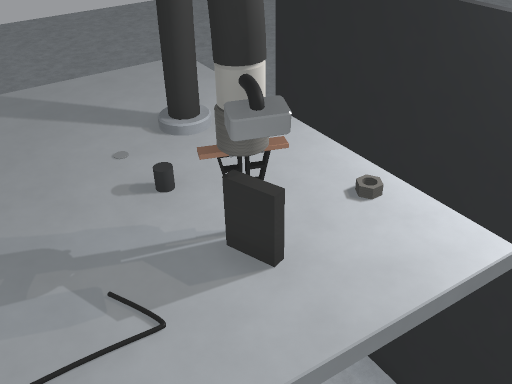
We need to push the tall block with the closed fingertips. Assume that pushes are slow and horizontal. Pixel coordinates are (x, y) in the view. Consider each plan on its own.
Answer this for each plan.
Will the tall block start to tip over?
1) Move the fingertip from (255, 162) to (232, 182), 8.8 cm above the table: Yes.
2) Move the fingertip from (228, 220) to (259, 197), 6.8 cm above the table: Yes.
